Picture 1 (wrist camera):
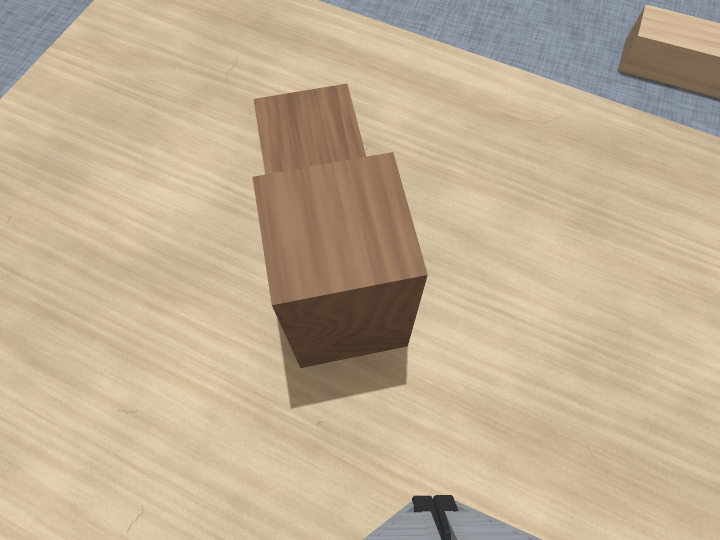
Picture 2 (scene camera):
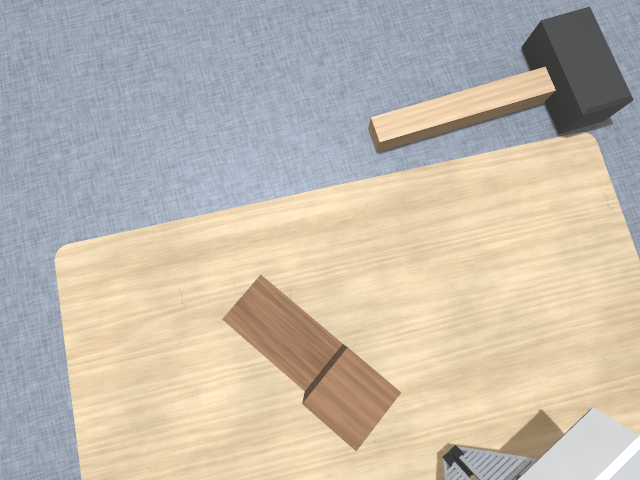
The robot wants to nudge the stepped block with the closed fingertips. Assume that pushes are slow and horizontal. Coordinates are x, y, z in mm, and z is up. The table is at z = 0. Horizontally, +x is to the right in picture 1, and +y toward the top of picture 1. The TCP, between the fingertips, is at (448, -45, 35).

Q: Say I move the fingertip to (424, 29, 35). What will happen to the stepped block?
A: It slides along with almost no turn.
